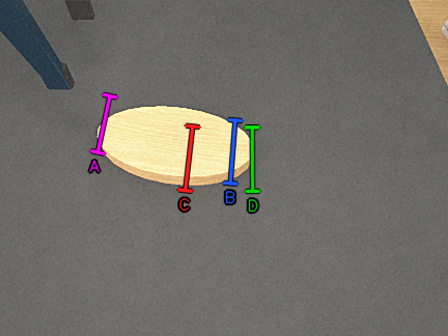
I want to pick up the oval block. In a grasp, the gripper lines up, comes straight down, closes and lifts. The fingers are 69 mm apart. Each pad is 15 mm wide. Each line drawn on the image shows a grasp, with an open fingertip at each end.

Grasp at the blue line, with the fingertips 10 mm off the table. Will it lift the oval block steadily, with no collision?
Yes.
